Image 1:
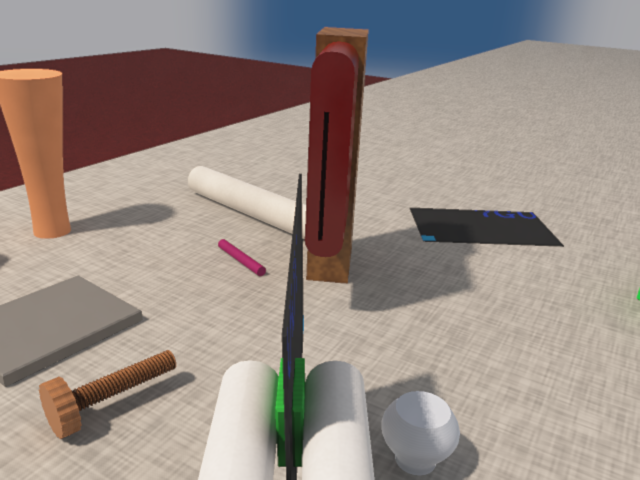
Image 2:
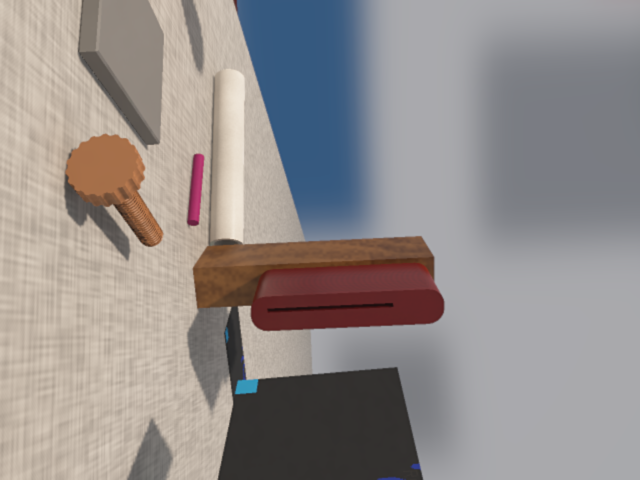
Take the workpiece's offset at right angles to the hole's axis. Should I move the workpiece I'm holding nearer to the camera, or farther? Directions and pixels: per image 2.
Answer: I should move it farther.
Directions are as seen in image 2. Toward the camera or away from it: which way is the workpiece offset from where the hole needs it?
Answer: Toward
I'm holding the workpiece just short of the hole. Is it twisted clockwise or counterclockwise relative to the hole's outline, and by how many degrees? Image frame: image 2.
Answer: Counterclockwise, 3 degrees.
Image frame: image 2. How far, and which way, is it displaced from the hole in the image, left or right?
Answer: 5.3 mm left
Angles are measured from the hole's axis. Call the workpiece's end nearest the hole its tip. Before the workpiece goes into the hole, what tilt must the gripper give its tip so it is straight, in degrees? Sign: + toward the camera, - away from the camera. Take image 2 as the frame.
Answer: -6°
